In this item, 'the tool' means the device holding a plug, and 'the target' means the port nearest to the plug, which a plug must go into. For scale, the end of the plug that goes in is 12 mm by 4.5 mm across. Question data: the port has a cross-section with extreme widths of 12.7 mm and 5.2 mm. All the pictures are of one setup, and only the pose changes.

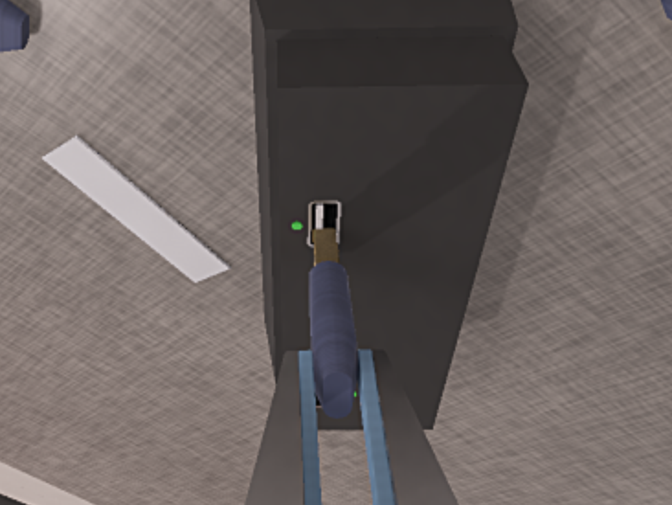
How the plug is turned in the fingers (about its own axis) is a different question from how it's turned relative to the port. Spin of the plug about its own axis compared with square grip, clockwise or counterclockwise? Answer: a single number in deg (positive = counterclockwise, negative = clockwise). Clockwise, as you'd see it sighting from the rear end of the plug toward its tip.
1

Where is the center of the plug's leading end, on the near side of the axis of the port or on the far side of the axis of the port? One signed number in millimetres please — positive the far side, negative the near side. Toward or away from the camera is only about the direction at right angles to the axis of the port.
6

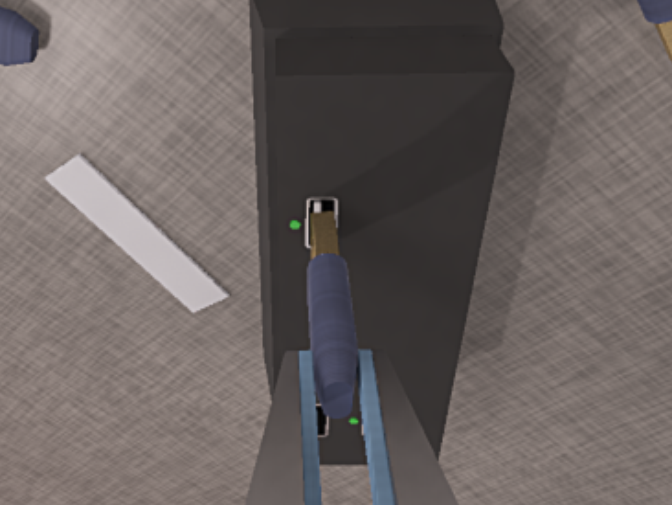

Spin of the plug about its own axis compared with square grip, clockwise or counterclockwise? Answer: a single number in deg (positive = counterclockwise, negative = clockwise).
0

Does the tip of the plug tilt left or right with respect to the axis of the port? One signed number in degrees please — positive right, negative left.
0

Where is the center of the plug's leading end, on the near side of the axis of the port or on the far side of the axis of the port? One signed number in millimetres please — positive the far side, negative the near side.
0
